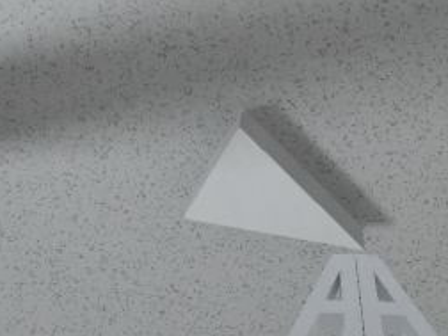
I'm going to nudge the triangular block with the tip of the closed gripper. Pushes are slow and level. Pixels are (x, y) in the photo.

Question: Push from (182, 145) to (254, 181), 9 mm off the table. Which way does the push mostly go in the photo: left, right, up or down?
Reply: right

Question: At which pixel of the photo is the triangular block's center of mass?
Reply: (264, 188)

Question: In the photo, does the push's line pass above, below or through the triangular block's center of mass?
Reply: Through it

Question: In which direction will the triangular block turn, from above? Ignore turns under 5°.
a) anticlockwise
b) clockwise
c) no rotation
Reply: c
